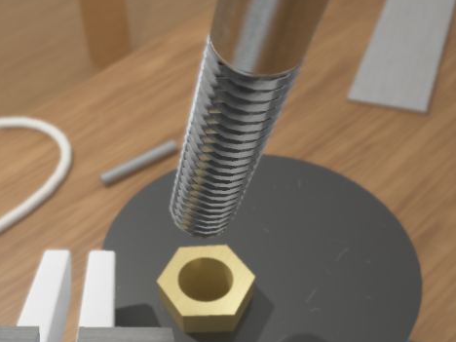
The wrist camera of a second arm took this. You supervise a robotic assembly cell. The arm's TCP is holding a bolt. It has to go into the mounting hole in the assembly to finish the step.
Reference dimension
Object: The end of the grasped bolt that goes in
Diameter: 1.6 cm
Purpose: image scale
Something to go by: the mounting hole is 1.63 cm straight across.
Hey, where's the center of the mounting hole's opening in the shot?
(205, 278)
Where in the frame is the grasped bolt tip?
(201, 211)
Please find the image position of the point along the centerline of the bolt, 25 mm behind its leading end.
(221, 150)
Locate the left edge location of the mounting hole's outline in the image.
(177, 279)
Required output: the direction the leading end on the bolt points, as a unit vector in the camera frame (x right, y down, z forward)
[-0.03, 0.44, 0.90]
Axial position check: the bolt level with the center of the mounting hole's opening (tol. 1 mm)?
No
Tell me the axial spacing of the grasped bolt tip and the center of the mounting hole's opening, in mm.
29.7
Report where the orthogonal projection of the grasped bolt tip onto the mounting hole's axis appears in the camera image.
(204, 209)
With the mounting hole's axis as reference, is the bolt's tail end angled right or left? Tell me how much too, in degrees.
10 deg right
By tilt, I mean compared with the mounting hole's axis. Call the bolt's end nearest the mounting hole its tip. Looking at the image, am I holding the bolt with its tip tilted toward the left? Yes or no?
Yes
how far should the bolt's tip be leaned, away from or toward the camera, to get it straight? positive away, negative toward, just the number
-12°
